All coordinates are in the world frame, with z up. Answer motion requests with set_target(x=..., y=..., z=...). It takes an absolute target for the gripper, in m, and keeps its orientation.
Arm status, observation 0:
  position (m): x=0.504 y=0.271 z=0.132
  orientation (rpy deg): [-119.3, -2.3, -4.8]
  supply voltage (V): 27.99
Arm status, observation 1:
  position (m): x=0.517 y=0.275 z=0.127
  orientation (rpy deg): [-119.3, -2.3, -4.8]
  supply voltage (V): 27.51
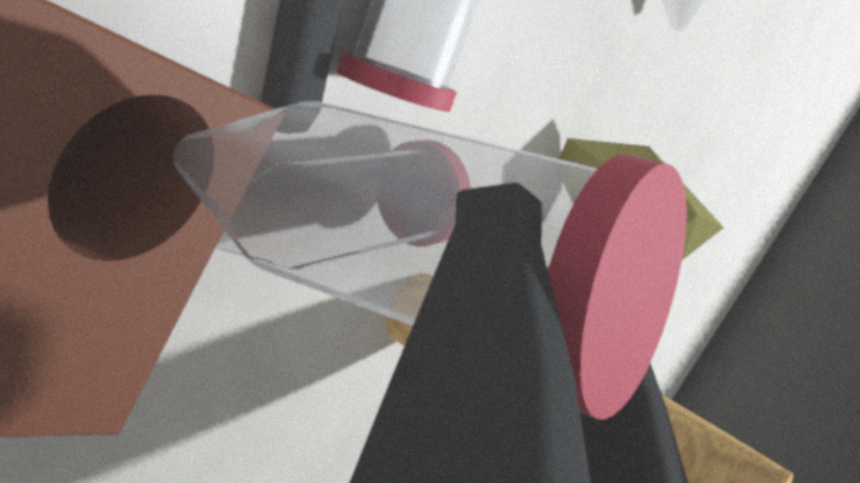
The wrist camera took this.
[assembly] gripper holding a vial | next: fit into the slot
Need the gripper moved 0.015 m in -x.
set_target(x=0.502, y=0.275, z=0.127)

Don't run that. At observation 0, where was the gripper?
x=0.504 y=0.271 z=0.132

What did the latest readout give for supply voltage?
27.51 V

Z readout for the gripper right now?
0.127
